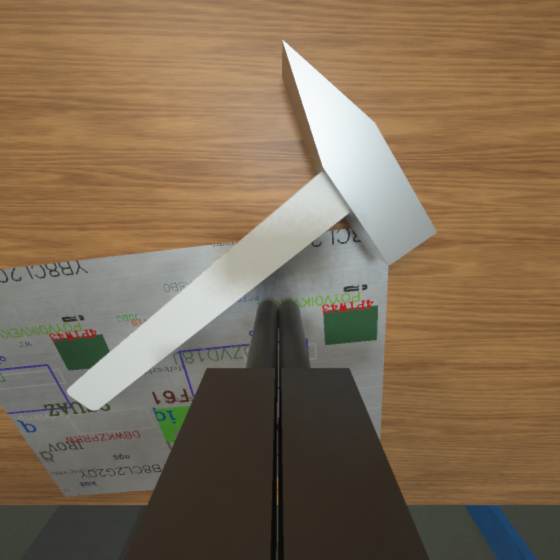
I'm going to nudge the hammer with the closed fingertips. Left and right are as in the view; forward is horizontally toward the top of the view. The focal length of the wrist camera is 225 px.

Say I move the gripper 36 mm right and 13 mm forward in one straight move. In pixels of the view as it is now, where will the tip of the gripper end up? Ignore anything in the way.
[336, 292]

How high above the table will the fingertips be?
7 mm

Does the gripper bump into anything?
No.
